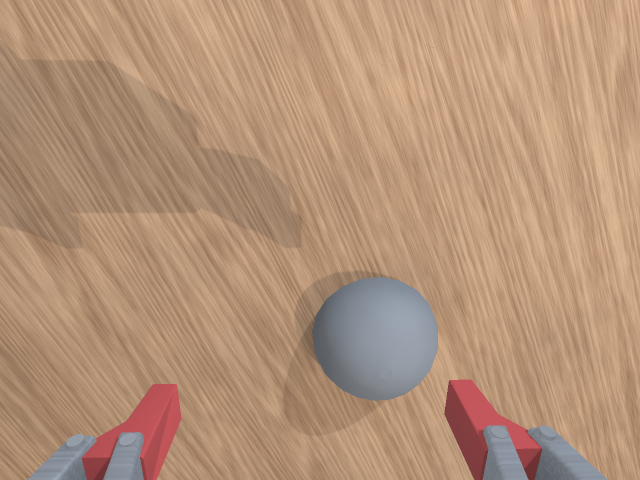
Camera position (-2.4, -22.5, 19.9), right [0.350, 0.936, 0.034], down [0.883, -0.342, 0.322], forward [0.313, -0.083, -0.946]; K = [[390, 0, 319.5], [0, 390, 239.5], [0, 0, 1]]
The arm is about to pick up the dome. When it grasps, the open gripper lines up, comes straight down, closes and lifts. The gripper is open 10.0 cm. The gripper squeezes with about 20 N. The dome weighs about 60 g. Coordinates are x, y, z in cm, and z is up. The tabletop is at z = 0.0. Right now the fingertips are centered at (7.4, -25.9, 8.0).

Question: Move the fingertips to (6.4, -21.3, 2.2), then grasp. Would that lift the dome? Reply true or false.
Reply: false

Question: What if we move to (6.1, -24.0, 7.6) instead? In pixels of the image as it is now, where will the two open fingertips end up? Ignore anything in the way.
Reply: (212, 352) and (482, 349)

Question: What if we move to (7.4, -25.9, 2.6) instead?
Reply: (211, 325) and (409, 323)

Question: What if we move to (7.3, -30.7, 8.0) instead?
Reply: (63, 437) and (327, 432)

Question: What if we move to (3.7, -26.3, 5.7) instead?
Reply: (144, 292) and (394, 290)
